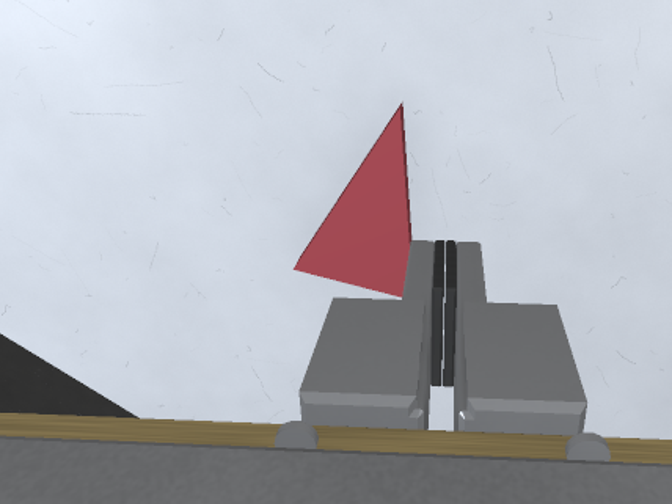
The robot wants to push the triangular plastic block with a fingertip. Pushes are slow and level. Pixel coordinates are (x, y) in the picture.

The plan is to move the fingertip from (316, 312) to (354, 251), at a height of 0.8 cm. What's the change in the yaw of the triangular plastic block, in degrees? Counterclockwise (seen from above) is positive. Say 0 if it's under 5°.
0

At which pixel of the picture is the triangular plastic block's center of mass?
(369, 224)

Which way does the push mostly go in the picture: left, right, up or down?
up
